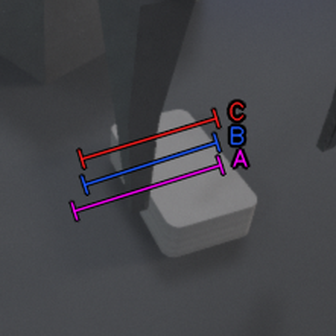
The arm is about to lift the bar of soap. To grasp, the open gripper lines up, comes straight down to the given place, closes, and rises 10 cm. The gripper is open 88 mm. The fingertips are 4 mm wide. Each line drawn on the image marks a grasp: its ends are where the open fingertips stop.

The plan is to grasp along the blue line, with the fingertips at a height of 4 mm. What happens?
It's held firmly, and lifts cleanly.
